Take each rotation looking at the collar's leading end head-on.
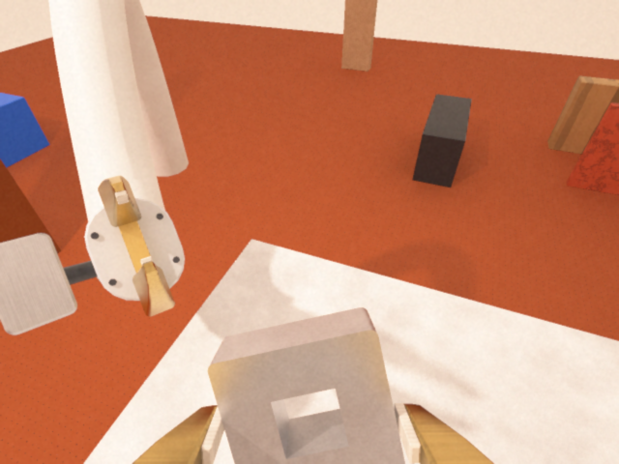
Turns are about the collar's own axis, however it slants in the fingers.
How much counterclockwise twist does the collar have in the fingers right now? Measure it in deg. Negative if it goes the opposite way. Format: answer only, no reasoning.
-12
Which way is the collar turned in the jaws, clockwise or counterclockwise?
clockwise
